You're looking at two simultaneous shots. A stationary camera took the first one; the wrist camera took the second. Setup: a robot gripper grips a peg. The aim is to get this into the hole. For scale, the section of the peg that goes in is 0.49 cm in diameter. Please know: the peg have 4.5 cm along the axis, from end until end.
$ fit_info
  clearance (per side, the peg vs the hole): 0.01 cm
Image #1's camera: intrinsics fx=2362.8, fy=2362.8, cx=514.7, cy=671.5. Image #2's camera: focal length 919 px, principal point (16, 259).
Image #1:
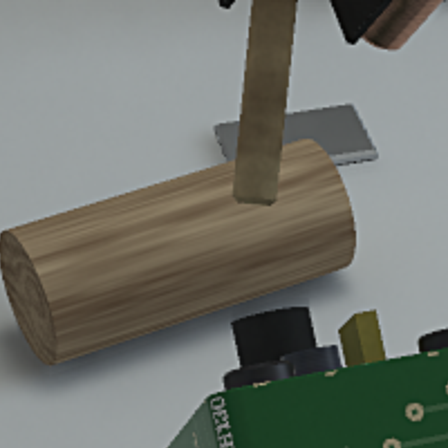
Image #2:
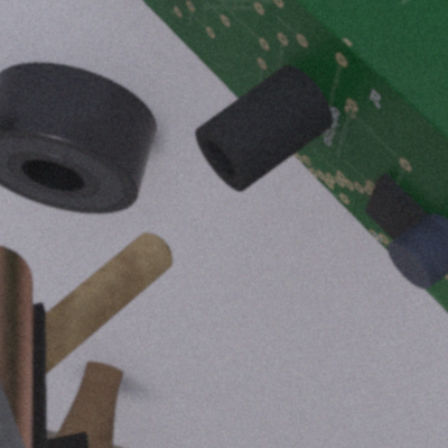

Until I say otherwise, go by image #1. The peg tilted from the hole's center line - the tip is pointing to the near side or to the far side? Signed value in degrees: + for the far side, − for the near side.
7
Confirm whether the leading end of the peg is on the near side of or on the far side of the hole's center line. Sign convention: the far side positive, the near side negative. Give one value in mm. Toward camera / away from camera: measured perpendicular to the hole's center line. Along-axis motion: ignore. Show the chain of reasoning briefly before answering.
Image #1: tip at (253, 203), hole at (270, 315)
Image #2: tip at (159, 247), hole at (219, 159)
Let g be the gap along the axis, d the offset away from image #1's camera, and s the offset to the right in image #1
s ≈ 0.8 mm
In image #1 it looks 12.3 mm out along the axis: 0.99 g - 0.12 d = 12.3
In image #2 it looks 4.0 mm across the axis (down is positive): -0.98 d - 0.22 s = 4.0
Solving: g = 11.9 mm, d = -4.3 mm
Final answer: -4.3
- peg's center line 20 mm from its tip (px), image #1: (272, 19)
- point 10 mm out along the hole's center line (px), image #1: (251, 228)
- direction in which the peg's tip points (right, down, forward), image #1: [-0.12, 0.98, 0.14]
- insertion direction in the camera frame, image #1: [0.21, 0.98, 0.05]
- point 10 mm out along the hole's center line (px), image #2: (149, 210)
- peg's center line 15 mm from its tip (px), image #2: (64, 328)
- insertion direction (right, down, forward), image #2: [0.81, -0.58, 0.06]
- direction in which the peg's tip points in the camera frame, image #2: [0.73, -0.56, 0.39]
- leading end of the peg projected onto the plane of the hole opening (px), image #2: (244, 186)
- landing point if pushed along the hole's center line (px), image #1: (276, 309)
